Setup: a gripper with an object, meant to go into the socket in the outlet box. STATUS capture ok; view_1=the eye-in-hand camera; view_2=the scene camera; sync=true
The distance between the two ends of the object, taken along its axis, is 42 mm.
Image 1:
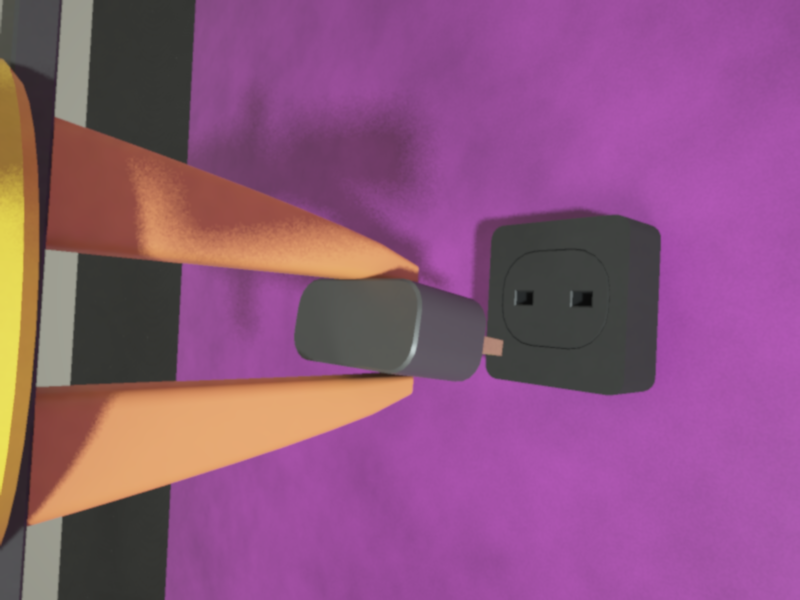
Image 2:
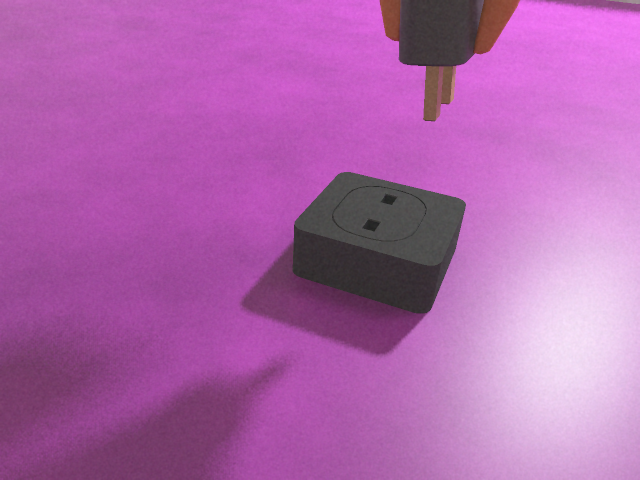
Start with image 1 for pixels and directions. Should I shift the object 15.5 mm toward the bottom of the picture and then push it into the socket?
No. That move goes the wrong way. Swing the object's rear end 7.2° toward the bottom of the picture and 3.4° to the far side, pivoting on its leading end. Shift the object 15.5 mm toward the top of the picture. Then push it straight in.

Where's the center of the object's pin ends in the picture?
[461, 344]

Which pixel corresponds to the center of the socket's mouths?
[551, 298]

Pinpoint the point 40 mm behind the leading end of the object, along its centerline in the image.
[355, 322]

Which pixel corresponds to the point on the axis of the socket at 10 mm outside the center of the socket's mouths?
[534, 296]

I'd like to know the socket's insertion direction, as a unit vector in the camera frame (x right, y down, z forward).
[0.74, 0.06, 0.67]

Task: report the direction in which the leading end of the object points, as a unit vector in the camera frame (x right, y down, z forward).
[0.69, 0.18, 0.71]

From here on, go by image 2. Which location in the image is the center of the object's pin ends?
[439, 110]

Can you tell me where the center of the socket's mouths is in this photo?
[380, 211]

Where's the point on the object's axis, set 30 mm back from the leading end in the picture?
[445, 14]

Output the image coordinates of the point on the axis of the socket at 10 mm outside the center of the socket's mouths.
[383, 188]

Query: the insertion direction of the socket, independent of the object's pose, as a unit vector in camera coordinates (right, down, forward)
[-0.05, 0.83, 0.56]

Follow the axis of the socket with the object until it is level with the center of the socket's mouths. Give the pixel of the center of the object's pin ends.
[418, 221]

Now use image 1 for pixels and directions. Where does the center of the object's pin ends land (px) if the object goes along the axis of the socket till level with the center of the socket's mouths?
[548, 344]

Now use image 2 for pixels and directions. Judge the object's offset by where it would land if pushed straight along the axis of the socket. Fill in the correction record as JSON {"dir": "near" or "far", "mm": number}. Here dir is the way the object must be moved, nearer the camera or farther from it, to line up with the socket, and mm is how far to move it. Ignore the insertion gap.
{"dir": "far", "mm": 3.3}

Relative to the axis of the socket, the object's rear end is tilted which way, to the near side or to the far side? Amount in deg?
Far side, 4.8°

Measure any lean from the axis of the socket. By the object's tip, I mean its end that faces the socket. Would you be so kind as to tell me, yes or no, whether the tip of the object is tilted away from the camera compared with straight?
No
